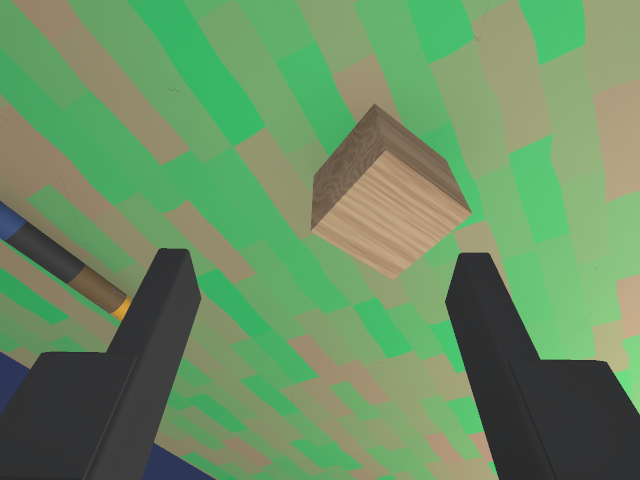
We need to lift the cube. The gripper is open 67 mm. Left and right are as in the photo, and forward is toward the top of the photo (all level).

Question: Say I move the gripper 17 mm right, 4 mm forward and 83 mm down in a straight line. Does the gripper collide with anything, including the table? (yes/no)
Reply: no
